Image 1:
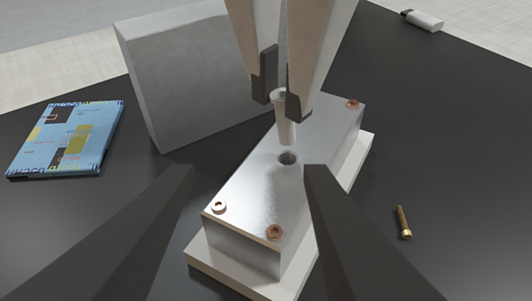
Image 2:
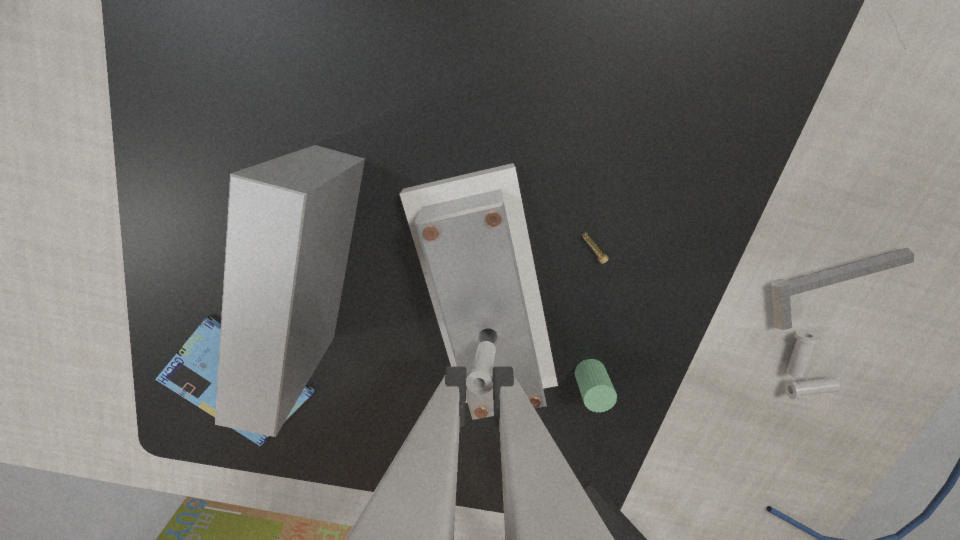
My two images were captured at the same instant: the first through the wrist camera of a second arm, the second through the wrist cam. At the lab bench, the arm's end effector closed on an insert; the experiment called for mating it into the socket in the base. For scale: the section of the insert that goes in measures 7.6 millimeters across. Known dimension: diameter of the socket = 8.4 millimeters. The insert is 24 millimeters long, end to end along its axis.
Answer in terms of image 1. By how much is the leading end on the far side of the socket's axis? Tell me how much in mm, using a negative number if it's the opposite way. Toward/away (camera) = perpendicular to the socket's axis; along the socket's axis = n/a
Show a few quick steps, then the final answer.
Image 1: leading end at (287, 140), socket at (287, 157)
Image 2: leading end at (486, 348), socket at (488, 337)
Let g be the gap along the axis, d the offset away from image 1's camera, and s the offset to the right in image 1
s ≈ -0.3 mm
In image 1 it looks 7.5 mm out along the axis: 0.7 g + 0.71 d = 7.5
In image 2 it looks 4.7 mm out along the axis: 0.5 g - 0.7 d - 0.5 s = 4.7
Solving: g = 10.0 mm, d = 0.7 mm
Final answer: 0.7
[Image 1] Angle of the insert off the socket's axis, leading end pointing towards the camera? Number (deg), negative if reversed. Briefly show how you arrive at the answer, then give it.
Leading end at (287, 140)
20 mm back along its center line: (283, 101)
If it were straight, that would be at (288, 103)
The difference has a component of 2.1 px farther from the camera
At about 1.49 px/mm, that's 2.1 / 1.49 = 1.4 mm
Its rear end leans asin(1.4 / 20) = 4° that way, so its leading end points closer to the camera
Final answer: 4
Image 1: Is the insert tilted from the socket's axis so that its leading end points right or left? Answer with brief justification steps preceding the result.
Leading end at (287, 140)
20 mm back along its center line: (283, 101)
If it were straight, that would be at (288, 103)
The difference has a component of 5.7 px left
At about 2.49 px/mm, that's 5.7 / 2.49 = 2.3 mm
Its rear end leans asin(2.3 / 20) = 7° that way, so its leading end points right
Final answer: Right
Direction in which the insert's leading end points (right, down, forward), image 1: [0.12, 0.76, 0.64]
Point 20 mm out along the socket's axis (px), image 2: (488, 362)
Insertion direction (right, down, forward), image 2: [0.00, -0.39, 0.92]
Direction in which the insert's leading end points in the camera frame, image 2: [0.13, -0.40, 0.91]
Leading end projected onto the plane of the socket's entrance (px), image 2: (486, 336)
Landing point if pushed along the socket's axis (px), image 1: (286, 156)
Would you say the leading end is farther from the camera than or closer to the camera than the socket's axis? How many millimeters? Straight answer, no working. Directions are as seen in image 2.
Closer, 0.4 mm
